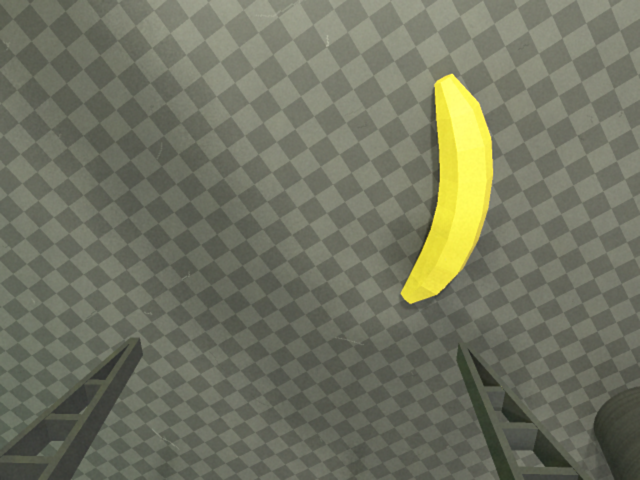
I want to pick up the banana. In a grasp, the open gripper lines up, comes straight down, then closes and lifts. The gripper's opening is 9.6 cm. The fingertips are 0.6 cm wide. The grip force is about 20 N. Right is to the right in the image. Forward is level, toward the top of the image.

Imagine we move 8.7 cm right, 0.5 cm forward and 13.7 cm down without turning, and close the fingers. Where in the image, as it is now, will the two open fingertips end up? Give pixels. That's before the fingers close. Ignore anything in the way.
[384, 194] and [558, 195]

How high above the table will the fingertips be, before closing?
1.0 cm

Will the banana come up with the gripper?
Yes.

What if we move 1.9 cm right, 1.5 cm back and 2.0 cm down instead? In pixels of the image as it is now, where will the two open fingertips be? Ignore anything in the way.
[222, 347] and [493, 351]

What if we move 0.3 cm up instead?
[138, 351] and [459, 356]

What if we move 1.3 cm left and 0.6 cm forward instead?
[96, 329] and [416, 334]

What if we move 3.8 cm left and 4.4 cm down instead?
[86, 277] and [330, 280]
